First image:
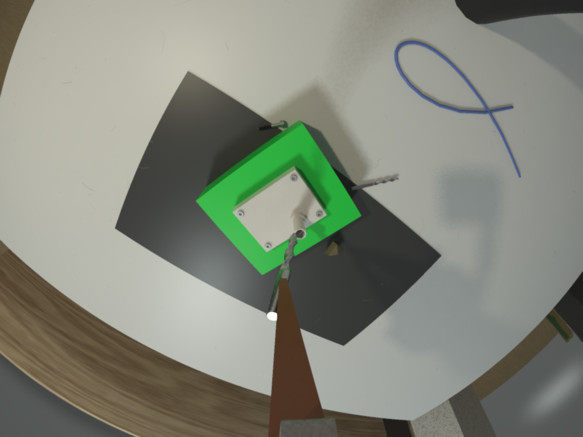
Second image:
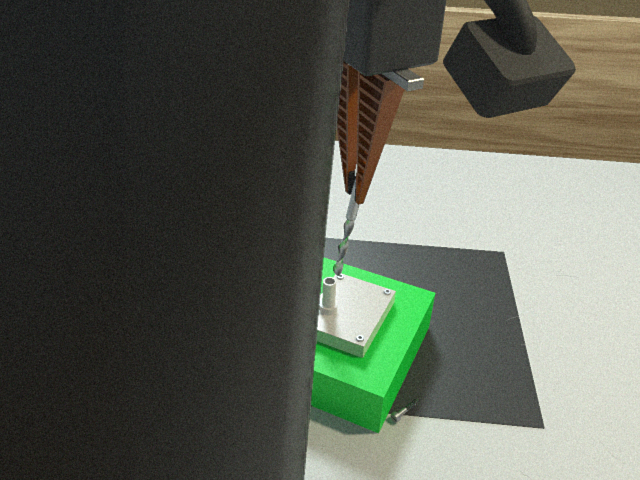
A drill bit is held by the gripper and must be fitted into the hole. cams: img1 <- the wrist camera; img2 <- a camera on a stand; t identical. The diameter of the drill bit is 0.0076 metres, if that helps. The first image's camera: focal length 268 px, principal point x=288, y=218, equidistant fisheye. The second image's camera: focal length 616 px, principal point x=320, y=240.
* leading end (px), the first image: x=294, y=236
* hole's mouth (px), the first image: x=300, y=234
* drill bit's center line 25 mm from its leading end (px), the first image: x=290, y=253
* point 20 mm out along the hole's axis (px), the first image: x=302, y=246
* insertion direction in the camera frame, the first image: [-0.04, -0.43, 0.90]
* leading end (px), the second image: x=336, y=273
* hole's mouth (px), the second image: x=329, y=281
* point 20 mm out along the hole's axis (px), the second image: x=330, y=260
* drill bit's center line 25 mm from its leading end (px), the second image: x=343, y=246
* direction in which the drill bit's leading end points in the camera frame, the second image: [-0.19, 0.83, 0.52]
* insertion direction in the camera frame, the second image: [-0.03, 0.80, 0.60]
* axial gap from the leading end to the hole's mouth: 7 mm
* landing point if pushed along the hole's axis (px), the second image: x=336, y=280
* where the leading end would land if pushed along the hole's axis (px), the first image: x=294, y=232

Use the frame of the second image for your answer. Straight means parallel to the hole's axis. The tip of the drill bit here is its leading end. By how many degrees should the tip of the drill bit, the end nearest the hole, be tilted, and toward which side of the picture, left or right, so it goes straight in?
9° to the right

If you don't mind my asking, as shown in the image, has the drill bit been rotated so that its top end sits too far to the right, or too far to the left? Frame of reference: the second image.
Its top end sits 9° too far to the right.

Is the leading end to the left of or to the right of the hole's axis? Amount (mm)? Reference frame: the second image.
5 mm right

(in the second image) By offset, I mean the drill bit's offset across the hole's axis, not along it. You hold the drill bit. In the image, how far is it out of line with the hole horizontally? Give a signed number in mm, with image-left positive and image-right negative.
-5 mm

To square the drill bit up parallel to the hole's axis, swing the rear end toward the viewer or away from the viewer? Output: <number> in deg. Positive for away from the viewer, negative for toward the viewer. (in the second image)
-5

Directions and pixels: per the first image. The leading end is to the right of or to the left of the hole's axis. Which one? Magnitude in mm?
5 mm left

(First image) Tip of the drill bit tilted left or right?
Right
